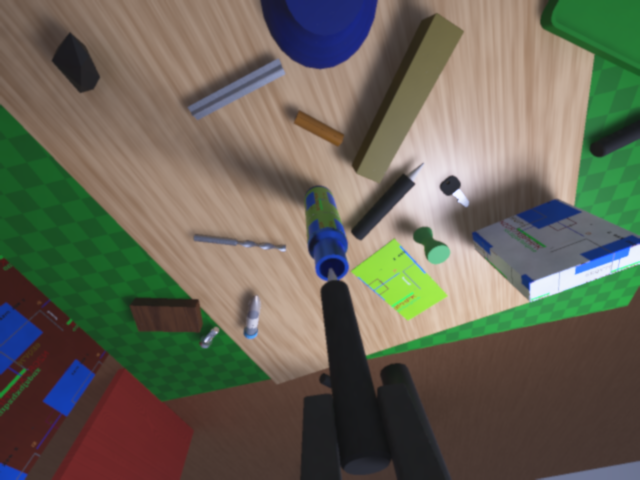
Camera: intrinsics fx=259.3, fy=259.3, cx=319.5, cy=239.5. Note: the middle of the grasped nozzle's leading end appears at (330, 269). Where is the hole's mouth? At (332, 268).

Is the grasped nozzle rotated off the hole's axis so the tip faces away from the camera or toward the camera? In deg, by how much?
0.0°

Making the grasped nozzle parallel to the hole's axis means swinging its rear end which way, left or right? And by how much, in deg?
0.0°

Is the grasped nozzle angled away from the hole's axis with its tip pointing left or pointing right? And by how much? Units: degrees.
0.0°

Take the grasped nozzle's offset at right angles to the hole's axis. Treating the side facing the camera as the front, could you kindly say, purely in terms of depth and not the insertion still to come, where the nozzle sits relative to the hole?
In front of it

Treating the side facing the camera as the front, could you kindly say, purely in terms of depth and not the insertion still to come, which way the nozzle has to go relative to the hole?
Toward the back

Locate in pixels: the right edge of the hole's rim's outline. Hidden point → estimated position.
(345, 266)

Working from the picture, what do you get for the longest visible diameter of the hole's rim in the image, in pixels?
26 px

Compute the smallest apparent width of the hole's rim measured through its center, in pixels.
20 px

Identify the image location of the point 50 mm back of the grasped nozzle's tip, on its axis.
(343, 339)

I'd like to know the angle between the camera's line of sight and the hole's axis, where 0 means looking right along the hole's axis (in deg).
38.7°

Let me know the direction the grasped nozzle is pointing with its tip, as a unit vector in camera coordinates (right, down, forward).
[-0.08, -0.52, 0.85]

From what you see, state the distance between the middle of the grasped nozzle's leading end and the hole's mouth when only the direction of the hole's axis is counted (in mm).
4 mm

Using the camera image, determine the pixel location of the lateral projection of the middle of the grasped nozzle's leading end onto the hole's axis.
(333, 272)

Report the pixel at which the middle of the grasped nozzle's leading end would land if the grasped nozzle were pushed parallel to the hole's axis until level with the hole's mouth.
(329, 265)

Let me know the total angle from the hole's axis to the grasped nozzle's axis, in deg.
0.1°

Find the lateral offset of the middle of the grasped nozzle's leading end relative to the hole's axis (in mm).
3 mm
